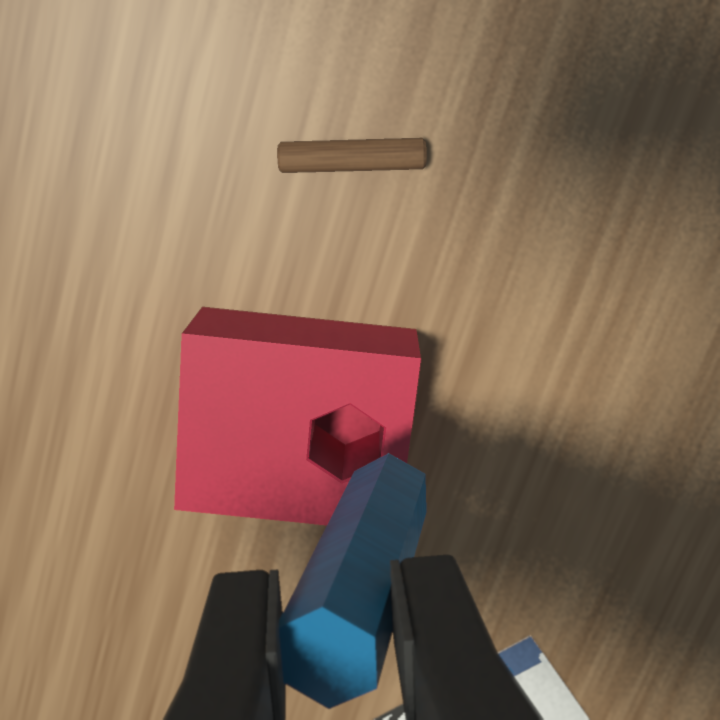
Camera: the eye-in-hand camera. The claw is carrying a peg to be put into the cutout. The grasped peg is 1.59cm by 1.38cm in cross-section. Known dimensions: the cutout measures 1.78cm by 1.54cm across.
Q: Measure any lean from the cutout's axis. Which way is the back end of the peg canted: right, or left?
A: It's canted left.
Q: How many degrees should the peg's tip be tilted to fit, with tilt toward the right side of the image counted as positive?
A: -10°
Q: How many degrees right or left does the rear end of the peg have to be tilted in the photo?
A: 10° right.
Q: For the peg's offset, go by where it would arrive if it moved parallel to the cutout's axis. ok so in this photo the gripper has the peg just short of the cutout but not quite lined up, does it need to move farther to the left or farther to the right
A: farther to the left
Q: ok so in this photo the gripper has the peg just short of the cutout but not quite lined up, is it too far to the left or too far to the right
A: too far to the right
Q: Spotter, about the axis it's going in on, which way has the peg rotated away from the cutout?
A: Counterclockwise
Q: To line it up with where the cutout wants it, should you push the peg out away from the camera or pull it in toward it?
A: Pull in
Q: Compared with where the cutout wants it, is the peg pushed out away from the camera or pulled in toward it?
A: Pushed out
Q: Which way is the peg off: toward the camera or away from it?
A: Away from the camera, 1 mm.
